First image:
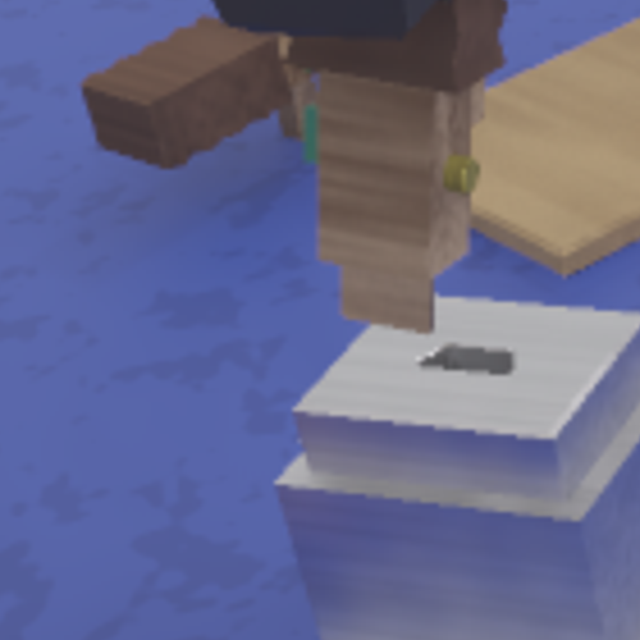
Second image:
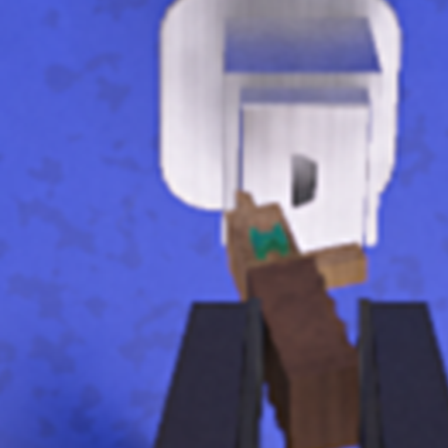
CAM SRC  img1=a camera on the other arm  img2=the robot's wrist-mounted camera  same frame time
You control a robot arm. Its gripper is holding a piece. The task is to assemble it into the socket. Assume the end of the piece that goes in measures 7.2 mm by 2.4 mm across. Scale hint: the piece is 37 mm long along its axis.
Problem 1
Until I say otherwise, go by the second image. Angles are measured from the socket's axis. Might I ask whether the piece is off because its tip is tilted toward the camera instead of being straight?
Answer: Yes

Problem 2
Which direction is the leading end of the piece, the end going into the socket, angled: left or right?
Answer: left

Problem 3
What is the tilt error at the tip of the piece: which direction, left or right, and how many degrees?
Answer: Left, 12°

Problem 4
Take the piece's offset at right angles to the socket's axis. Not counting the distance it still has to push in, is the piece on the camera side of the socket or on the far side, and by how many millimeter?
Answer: On the camera side, 1.1 mm.

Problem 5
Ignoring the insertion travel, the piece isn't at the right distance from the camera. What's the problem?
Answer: It's too close to the camera.

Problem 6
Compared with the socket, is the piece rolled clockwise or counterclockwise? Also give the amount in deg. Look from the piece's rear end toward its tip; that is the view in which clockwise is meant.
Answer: Counterclockwise, 4 degrees

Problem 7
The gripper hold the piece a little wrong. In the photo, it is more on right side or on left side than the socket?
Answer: Left side

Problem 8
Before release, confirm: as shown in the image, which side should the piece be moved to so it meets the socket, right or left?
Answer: Right
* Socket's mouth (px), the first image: [471, 358]
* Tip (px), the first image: [392, 321]
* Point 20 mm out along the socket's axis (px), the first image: [415, 120]
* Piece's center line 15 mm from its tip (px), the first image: [395, 119]
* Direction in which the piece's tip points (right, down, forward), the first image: [-0.08, 0.89, 0.45]
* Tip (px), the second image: [243, 209]
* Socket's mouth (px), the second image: [304, 181]
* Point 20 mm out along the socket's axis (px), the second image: [313, 259]
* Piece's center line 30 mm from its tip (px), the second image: [308, 369]
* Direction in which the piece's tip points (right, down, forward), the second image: [-0.27, -0.47, 0.84]
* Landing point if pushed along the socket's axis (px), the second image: [242, 179]
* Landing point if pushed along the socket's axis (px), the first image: [417, 416]
